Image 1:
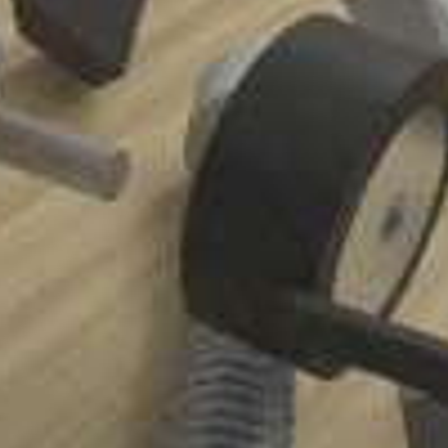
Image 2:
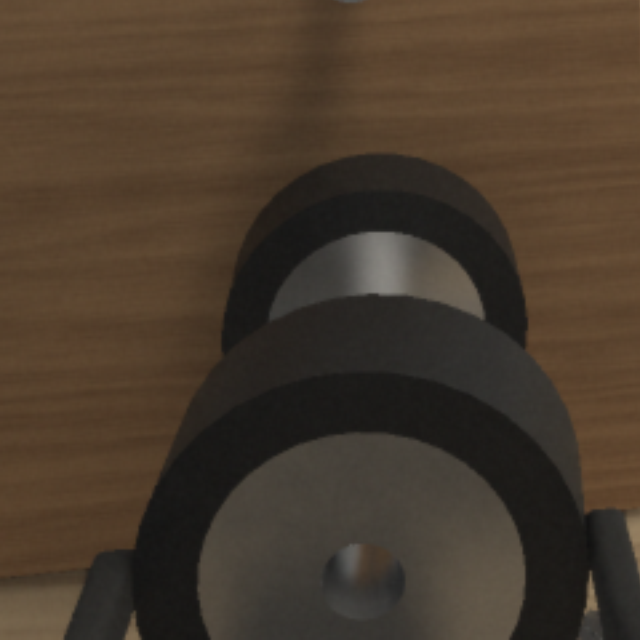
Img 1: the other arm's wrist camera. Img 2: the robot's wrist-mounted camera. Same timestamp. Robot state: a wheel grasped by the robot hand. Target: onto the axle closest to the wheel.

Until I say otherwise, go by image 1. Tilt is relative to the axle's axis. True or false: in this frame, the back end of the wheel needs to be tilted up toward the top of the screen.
True
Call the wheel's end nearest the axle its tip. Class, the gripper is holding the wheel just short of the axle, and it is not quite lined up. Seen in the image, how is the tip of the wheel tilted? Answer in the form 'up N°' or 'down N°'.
up 4°
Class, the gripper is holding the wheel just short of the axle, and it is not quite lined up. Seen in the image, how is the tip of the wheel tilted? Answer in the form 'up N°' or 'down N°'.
up 4°
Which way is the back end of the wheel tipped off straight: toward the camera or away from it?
The back end is tipped toward the camera.
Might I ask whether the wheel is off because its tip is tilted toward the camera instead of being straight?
No
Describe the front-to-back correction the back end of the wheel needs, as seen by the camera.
Leaning away from the camera
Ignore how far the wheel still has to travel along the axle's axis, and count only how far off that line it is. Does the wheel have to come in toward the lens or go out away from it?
out
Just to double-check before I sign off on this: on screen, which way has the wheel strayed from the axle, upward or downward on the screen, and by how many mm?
Upward, 8 mm
